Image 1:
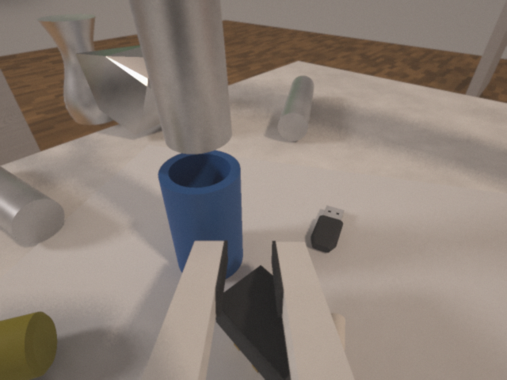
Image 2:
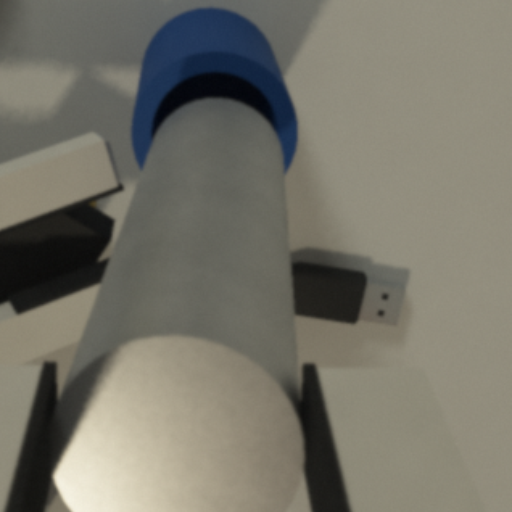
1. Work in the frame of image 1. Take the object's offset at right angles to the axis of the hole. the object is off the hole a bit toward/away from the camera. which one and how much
toward, 0.9 mm
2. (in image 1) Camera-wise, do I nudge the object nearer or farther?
farther
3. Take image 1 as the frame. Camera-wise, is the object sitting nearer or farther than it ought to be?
nearer
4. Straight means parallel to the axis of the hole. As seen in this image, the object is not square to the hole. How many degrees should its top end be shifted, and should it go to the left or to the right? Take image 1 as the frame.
2.6 degrees, to the right
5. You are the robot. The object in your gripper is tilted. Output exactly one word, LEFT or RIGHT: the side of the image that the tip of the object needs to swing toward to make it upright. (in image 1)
LEFT
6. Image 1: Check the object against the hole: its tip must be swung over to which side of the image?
Left
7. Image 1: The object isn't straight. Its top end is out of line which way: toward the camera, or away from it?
toward
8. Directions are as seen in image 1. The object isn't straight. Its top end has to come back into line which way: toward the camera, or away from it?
away
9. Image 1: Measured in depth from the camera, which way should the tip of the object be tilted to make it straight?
Toward the camera
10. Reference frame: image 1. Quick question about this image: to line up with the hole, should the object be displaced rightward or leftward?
It should be displaced leftward.
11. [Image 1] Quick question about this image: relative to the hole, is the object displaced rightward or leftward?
It's displaced rightward.
